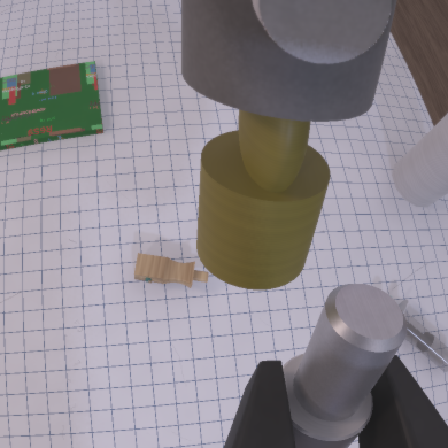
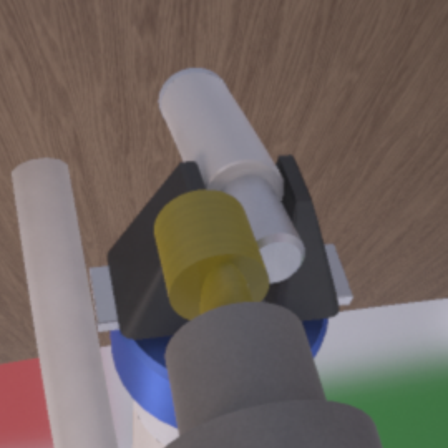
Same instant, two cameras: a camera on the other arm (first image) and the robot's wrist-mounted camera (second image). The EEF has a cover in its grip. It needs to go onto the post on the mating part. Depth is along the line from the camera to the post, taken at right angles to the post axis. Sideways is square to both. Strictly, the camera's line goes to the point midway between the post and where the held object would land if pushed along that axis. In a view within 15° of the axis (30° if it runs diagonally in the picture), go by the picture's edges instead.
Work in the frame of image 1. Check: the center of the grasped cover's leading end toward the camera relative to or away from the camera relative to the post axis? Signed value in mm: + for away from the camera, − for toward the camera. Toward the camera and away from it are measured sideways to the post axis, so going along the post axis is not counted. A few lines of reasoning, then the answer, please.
Image 1: leading end at [251, 248], post at [370, 310]
Image 2: leading end at [200, 224], post at [275, 262]
Let g be the gap along the axis, d the offset away from image 1's camera, and s the offset to the right in image 1
s ≈ -25.0 mm
In image 1 it looks 0.2 mm out along the axis: 0.75 g + 0.65 d + 0.13 s = 0.2
In image 2 it looks -14.7 mm out along the axis: 0.72 g - 0.42 d + 0.55 s = -14.7
Solving: g = 1.1 mm, d = 4.1 mm
So: 4.1
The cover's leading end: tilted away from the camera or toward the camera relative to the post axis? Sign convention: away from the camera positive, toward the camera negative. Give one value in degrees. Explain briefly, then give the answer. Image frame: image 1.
Leading end at [251, 248]
30 mm back along its center line: [274, 107]
If it were straight, that would be at [276, 101]
The difference has a component of 5.7 px toward the camera
At about 2.46 px/mm, that's 5.7 / 2.46 = 2.3 mm
Its back end leans asin(2.3 / 30) = 4° that way, so its leading end points away from the camera
So: 4
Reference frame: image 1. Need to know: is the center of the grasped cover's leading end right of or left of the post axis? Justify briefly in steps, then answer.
Leading end at [251, 248], post at [370, 310]
Gap along the axis ≈ 1.1 mm
Pushed straight on, it lands at [250, 253]
Its miss has a component of 132.1 px left
Scale that way ≈ 5.29 px/mm
Offset = 132.1 / 5.29 = 25.0 mm
So: left
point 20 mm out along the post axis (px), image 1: [410, 222]
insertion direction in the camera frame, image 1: [-0.01, 0.67, 0.74]
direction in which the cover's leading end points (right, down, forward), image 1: [0.02, 0.61, 0.79]
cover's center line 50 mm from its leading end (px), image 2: [252, 415]
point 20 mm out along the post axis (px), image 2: [301, 321]
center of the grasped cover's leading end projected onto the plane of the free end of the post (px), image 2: [199, 221]
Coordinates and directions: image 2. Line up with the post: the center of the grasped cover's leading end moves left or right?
right
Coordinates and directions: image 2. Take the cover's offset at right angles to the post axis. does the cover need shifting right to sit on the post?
yes
